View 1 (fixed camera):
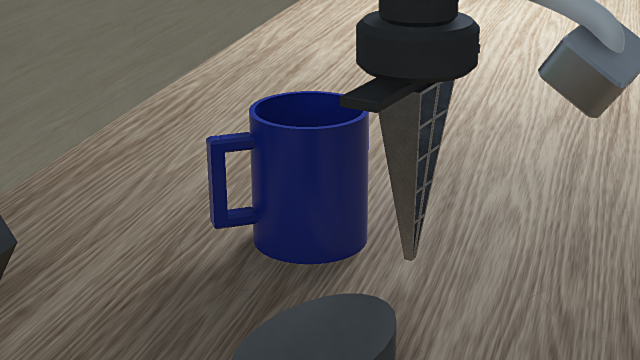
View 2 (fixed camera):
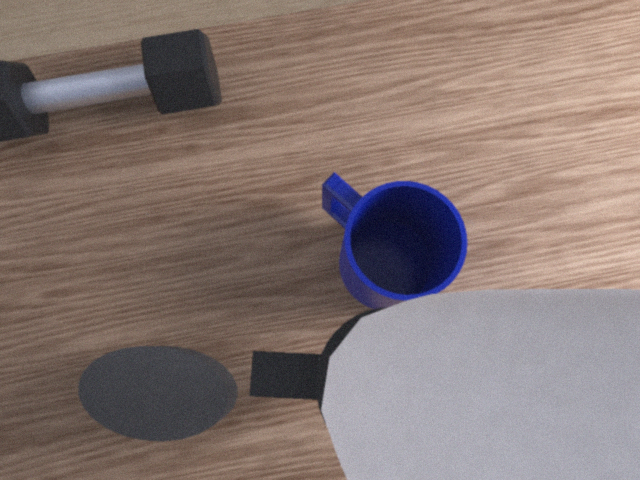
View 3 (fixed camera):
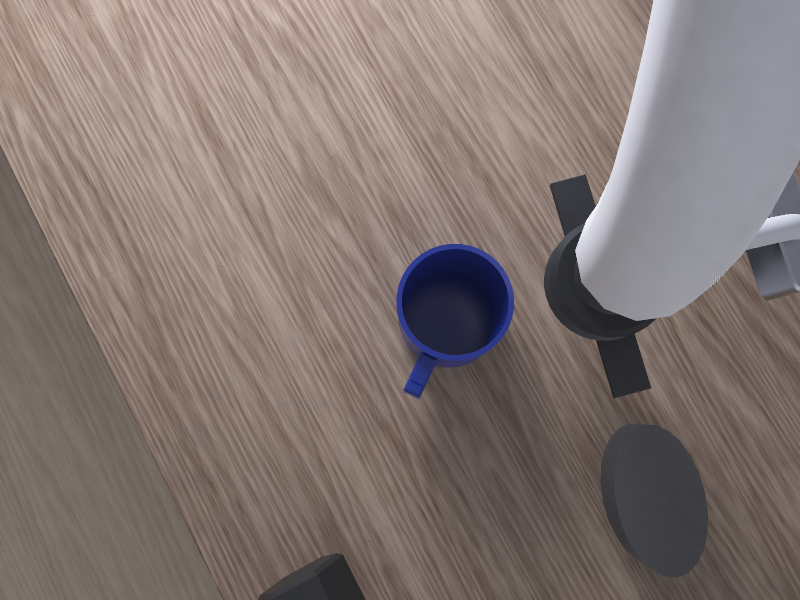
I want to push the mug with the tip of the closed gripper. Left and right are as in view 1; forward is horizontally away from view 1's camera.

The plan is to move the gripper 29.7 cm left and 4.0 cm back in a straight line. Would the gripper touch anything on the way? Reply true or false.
true
